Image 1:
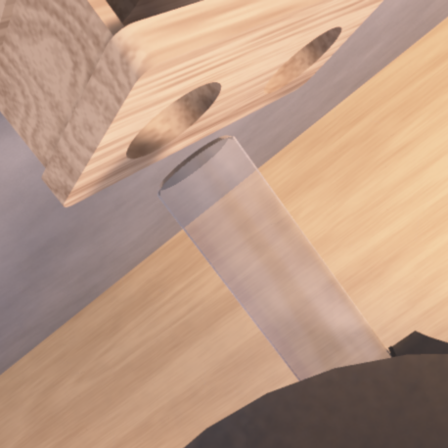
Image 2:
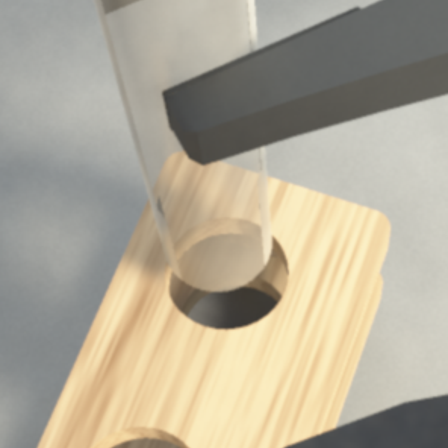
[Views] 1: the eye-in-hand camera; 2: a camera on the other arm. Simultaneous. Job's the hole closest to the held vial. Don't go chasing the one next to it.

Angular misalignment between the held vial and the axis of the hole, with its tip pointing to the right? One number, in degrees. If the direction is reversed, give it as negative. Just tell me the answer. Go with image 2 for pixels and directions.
0
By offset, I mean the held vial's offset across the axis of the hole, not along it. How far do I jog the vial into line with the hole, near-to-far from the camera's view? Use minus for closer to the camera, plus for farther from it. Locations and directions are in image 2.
-2 mm
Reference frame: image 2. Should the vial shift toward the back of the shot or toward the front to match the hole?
Toward the front
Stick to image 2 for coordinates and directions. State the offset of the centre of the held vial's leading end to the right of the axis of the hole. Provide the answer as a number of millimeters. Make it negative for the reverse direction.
-1
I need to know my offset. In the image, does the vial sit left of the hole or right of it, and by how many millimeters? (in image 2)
Left of it, 1 mm
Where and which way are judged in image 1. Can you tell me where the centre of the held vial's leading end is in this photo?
(193, 163)
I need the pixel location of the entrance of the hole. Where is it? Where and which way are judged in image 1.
(174, 121)
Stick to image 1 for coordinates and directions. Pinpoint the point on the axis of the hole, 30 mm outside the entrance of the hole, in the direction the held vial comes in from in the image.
(261, 241)
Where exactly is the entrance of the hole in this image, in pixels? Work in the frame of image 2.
(226, 272)
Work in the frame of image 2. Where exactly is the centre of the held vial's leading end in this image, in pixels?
(218, 244)
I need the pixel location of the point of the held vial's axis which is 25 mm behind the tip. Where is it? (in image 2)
(206, 175)
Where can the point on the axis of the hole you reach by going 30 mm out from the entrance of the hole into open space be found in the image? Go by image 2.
(214, 195)
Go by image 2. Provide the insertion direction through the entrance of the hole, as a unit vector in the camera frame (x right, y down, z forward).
[-0.05, 0.32, 0.95]
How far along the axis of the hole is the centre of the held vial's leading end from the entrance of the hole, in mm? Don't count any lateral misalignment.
9 mm
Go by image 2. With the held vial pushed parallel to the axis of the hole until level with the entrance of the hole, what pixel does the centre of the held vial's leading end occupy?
(221, 265)
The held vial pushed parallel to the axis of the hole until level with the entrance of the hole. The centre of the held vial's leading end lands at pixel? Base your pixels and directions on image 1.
(167, 127)
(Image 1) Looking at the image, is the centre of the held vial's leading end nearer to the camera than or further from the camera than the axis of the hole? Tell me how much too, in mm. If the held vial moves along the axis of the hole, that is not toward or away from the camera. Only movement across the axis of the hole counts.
0 mm
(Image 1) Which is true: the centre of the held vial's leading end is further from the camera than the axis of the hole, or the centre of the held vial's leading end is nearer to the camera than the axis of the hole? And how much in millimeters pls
0 mm
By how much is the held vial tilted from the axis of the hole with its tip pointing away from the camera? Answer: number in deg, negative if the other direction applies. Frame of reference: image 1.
0
